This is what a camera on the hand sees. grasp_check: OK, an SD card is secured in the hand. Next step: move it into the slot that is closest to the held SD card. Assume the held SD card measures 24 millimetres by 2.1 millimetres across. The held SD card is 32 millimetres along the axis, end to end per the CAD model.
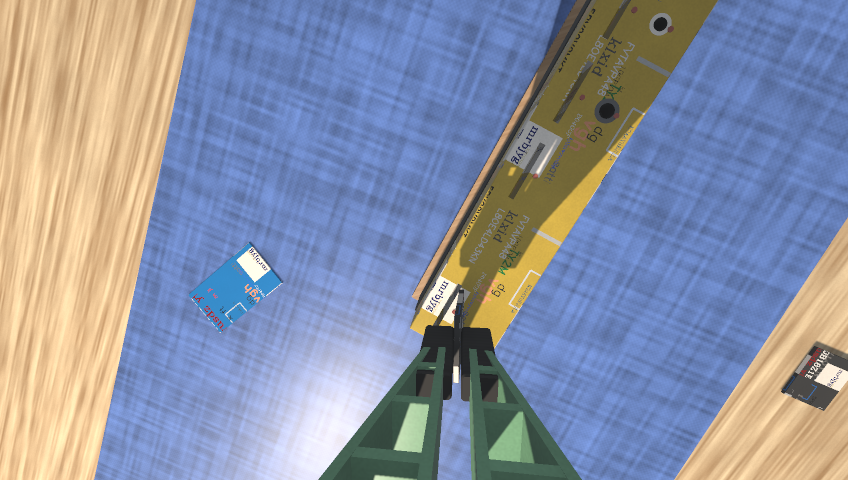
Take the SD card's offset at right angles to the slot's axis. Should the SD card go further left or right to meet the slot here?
left

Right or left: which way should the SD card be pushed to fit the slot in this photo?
It should be pushed to the left.

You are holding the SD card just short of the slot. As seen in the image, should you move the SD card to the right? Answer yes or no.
No

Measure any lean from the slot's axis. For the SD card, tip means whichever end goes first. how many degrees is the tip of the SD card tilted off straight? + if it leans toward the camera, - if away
-1.8°

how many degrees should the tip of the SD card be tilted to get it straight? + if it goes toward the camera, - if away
+1.8°

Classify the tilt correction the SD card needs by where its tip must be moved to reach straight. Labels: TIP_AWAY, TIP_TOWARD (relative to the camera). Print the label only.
TIP_TOWARD

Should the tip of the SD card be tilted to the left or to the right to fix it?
The tip should be tilted to the left.

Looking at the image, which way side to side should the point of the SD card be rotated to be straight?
Left

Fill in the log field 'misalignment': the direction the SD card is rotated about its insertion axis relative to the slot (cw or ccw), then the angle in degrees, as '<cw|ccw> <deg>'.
ccw 27.9

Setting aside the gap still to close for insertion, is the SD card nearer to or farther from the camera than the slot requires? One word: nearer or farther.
farther
